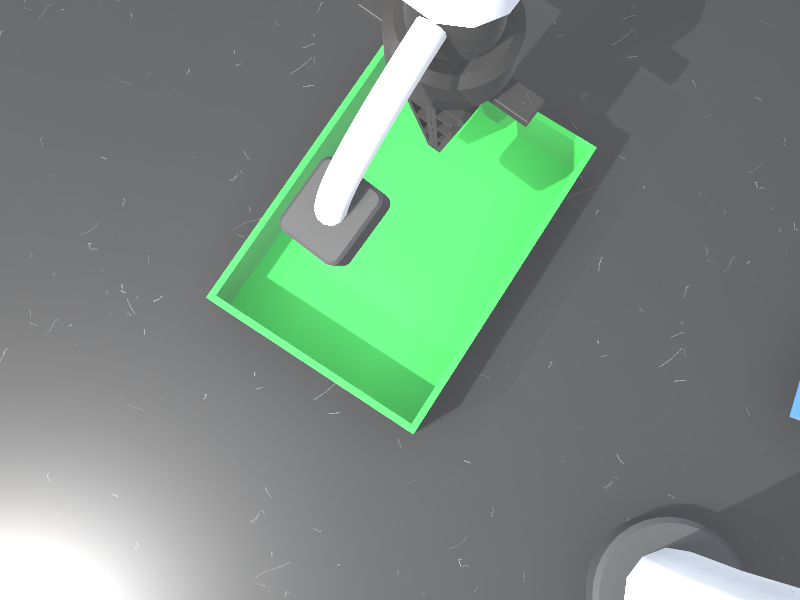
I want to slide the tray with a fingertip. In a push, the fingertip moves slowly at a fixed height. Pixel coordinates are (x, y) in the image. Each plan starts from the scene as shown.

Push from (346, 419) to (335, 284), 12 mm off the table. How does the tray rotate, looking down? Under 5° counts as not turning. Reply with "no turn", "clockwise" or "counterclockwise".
clockwise

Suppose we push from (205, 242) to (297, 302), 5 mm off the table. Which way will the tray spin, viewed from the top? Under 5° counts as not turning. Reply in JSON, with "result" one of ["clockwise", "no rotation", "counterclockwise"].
{"result": "counterclockwise"}

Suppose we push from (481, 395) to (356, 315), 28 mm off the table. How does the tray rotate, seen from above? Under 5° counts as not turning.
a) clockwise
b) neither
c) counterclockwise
a

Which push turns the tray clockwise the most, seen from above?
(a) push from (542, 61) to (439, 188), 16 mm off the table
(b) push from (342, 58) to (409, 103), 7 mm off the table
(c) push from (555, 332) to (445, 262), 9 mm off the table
(b)

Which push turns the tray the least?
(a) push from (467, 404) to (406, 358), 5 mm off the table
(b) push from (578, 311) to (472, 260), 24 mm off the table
(b)

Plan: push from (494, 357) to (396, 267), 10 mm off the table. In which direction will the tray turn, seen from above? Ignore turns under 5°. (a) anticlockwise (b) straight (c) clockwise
c

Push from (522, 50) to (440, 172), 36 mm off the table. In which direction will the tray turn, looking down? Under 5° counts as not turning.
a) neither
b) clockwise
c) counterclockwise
a

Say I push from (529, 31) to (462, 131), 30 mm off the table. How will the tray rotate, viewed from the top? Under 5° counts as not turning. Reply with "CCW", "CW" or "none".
none

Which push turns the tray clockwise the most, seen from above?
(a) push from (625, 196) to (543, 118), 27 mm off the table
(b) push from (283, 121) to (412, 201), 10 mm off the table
(b)

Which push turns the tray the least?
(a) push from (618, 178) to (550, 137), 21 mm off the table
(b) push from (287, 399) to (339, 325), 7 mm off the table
(b)
